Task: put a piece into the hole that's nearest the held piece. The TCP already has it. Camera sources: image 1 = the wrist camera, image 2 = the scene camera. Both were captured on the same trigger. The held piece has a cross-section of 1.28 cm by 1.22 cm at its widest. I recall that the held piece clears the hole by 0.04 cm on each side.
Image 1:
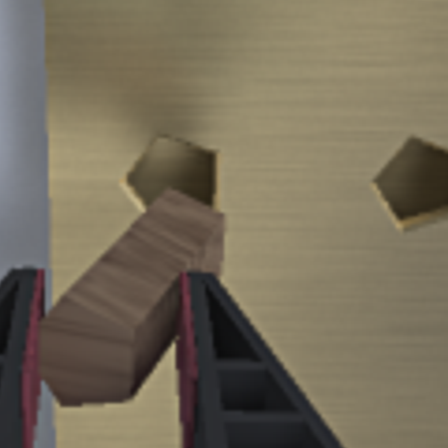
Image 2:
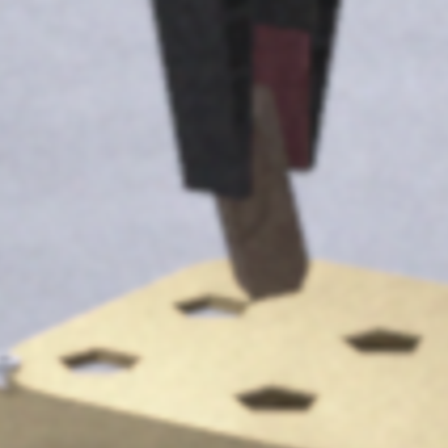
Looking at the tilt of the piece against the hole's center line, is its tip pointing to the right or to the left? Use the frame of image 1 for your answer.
right
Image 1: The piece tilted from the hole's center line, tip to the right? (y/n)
yes
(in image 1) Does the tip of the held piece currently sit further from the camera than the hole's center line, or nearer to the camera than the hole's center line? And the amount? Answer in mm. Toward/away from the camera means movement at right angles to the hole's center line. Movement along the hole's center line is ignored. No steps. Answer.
nearer, 1 mm
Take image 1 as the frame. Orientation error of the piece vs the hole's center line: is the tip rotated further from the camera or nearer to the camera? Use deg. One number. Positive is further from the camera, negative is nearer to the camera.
5.0
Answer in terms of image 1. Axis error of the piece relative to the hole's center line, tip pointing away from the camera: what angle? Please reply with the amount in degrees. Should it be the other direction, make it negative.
5.0
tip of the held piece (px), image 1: [182, 238]
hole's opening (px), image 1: [175, 183]
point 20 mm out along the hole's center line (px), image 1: [181, 242]
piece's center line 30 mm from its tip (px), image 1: [95, 340]
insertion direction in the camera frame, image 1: [0.09, -0.43, 0.90]
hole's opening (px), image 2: [276, 399]
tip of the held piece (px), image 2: [273, 280]
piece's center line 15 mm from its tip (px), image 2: [255, 203]
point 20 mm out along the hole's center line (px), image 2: [278, 284]
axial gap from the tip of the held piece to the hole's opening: 21 mm
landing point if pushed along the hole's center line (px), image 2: [272, 398]
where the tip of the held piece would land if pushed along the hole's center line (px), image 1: [175, 177]
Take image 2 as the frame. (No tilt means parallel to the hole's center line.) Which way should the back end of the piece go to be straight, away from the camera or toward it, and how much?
Away from the camera, 16.1 degrees.
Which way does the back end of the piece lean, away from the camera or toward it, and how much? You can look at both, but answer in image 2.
Toward the camera, 16.1 degrees.
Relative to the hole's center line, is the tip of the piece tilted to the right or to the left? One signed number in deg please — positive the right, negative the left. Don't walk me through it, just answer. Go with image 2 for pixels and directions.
12.1
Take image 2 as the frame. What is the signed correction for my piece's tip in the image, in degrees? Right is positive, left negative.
-12.1°
